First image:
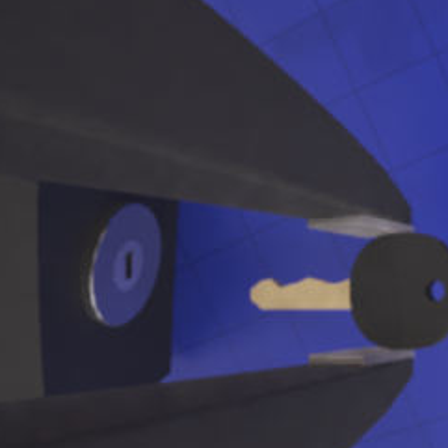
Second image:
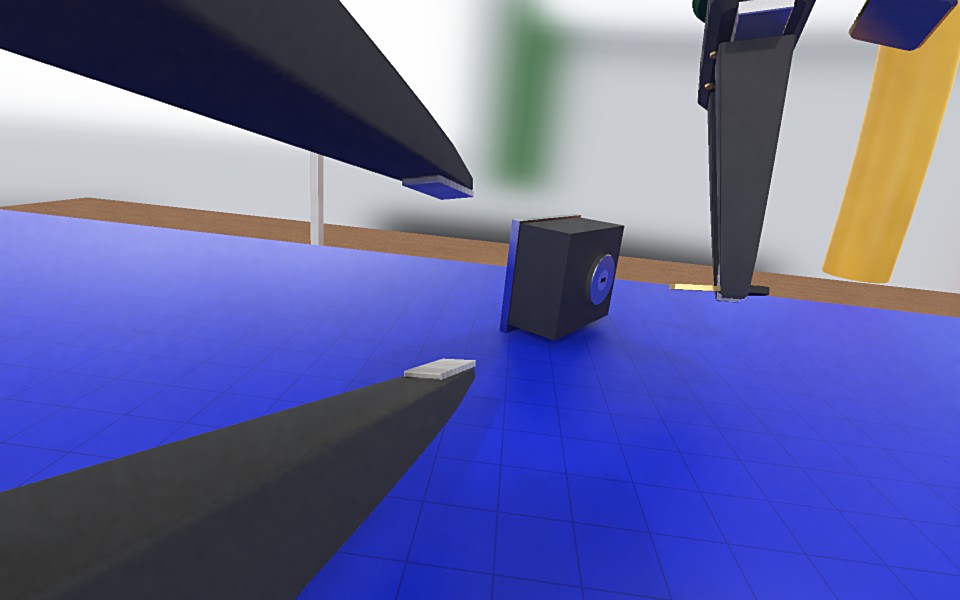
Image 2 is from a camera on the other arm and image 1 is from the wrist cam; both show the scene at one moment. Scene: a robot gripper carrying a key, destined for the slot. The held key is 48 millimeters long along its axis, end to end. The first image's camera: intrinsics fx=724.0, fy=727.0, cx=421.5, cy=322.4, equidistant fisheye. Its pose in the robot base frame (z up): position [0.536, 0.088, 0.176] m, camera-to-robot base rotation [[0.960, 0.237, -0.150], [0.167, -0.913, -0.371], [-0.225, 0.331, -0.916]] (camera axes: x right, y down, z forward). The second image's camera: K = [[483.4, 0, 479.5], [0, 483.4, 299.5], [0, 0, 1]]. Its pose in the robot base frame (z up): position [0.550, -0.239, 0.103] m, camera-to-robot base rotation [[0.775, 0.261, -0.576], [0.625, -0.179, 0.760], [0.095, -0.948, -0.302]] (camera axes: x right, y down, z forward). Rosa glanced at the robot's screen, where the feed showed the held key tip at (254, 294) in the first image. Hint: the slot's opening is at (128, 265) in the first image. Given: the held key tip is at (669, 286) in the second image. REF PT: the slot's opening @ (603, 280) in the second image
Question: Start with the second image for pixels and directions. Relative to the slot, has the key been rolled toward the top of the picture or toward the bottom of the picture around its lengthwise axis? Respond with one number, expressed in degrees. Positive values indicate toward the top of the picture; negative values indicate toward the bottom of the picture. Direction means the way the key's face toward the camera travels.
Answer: 17

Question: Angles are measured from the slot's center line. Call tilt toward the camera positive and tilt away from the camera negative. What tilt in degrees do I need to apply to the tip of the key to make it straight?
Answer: -15°

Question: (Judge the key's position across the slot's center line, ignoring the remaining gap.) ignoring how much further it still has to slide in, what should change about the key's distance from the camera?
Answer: make it closer

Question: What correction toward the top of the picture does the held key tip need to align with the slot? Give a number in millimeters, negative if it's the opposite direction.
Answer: -6

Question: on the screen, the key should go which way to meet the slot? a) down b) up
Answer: a

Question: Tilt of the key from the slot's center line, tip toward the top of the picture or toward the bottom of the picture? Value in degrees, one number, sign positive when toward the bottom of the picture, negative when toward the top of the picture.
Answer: 12

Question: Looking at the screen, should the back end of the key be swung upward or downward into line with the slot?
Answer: downward
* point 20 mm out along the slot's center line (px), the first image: (197, 283)
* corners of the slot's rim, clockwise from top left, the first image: (125, 253), (132, 250), (131, 277), (125, 280)
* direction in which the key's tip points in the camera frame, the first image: [-0.93, 0.00, 0.38]
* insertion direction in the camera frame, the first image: [-0.96, -0.24, 0.15]
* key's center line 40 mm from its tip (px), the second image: (751, 290)
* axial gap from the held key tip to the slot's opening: 37 mm
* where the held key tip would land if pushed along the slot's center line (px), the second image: (606, 271)
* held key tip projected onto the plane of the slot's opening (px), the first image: (117, 259)

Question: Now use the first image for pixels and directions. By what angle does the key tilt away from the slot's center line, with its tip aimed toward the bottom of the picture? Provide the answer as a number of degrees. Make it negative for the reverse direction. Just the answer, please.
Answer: 12
